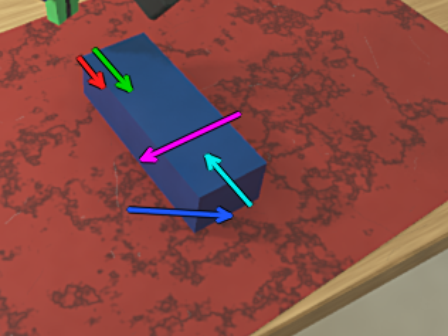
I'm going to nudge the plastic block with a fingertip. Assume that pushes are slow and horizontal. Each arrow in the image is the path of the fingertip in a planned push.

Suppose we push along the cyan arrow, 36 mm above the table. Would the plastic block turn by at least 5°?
No.
